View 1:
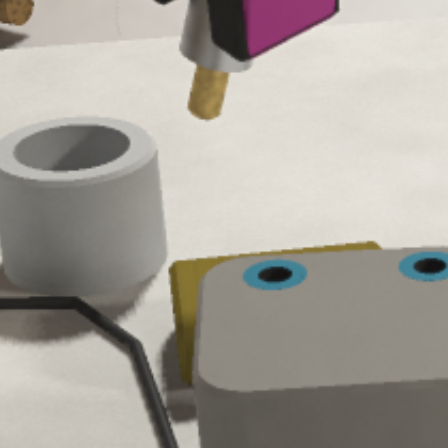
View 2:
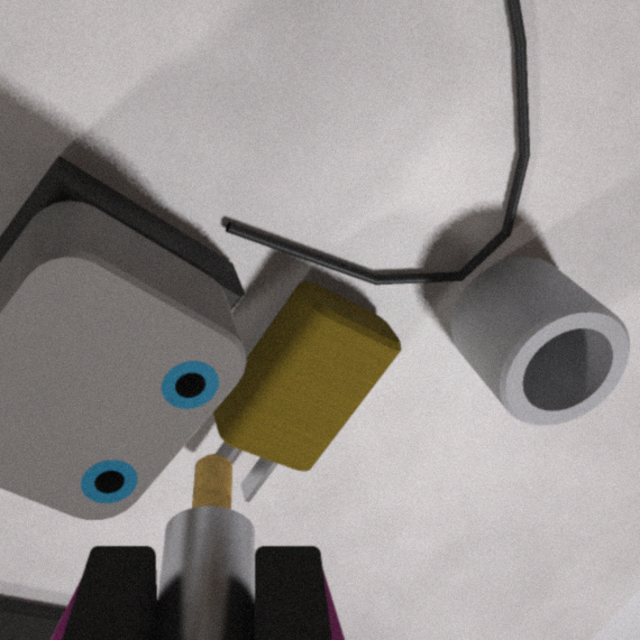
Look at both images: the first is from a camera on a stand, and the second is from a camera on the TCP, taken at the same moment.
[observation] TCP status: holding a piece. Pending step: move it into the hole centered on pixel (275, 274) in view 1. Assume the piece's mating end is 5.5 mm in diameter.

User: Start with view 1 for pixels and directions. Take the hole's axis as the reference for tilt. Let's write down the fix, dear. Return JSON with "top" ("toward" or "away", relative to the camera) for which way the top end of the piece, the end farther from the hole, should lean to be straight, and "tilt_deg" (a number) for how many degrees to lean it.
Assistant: {"top": "away", "tilt_deg": 3.5}
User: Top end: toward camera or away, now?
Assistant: toward
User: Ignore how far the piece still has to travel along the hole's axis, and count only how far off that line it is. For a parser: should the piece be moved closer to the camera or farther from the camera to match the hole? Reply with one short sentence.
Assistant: It should be moved farther from the camera.
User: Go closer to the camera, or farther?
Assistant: Farther.
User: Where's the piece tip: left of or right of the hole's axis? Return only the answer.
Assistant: left
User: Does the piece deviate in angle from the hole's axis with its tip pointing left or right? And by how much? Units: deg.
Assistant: 15.9° left
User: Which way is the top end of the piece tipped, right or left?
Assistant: It's tipped right.
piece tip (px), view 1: [202, 114]
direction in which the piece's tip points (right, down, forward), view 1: [-0.30, 0.83, 0.47]
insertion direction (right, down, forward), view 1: [-0.02, 0.87, 0.49]
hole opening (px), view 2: [190, 385]
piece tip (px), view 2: [214, 462]
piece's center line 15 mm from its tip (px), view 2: [208, 561]
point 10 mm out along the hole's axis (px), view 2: [197, 418]
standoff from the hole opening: 35.5 mm
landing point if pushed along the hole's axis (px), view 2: [184, 330]
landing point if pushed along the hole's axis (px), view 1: [220, 301]
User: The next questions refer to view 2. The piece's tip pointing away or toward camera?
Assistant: toward
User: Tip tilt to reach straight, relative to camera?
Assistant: 9.2° away from the camera.
